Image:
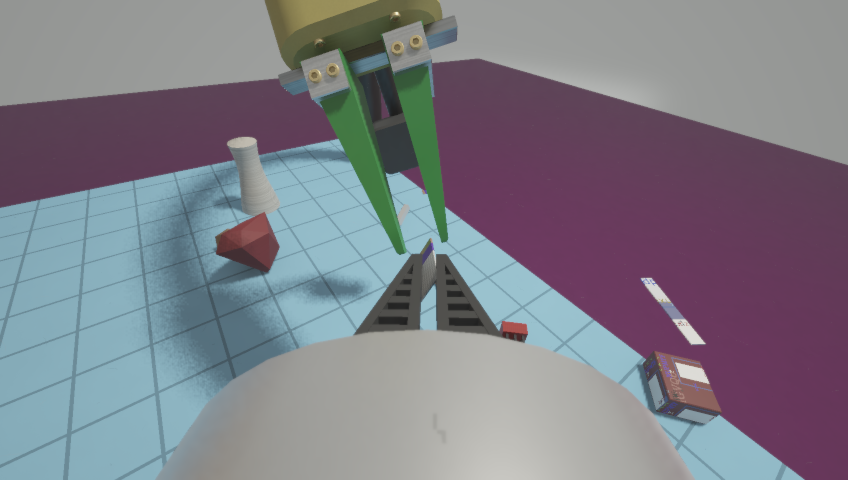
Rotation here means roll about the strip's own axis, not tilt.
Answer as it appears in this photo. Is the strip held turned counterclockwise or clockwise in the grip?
Clockwise
